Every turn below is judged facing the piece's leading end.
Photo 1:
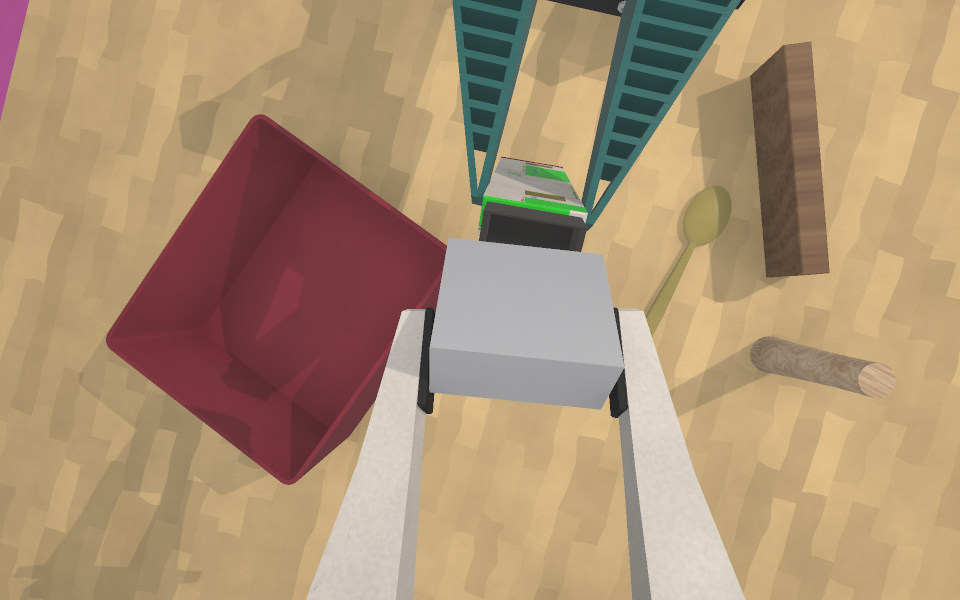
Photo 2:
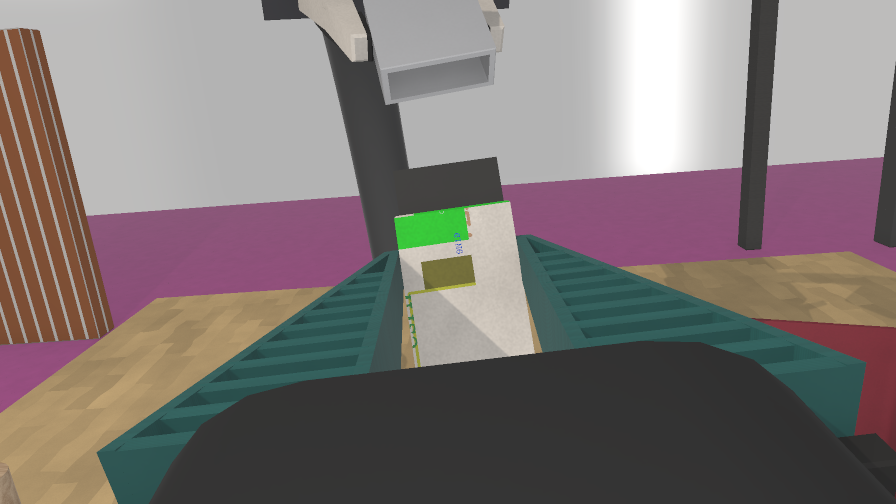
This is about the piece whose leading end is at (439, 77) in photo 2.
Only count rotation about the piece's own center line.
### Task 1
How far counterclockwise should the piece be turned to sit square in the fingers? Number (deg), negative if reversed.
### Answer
-8.6

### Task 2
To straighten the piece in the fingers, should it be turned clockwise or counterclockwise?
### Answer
clockwise

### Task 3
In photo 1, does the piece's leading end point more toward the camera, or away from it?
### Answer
away
